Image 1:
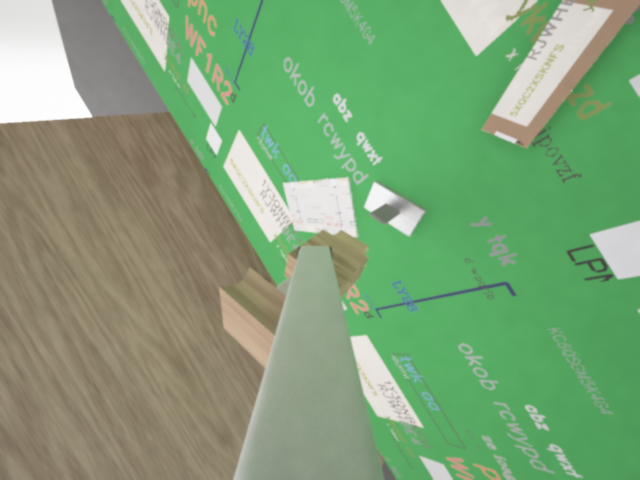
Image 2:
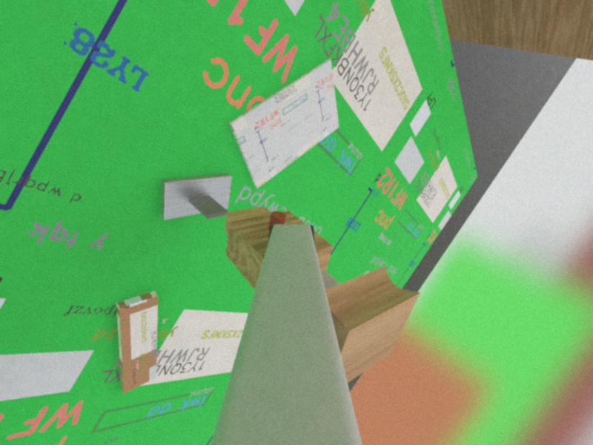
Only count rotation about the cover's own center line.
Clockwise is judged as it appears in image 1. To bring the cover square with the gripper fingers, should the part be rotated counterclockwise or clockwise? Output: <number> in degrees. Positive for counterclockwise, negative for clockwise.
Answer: 12
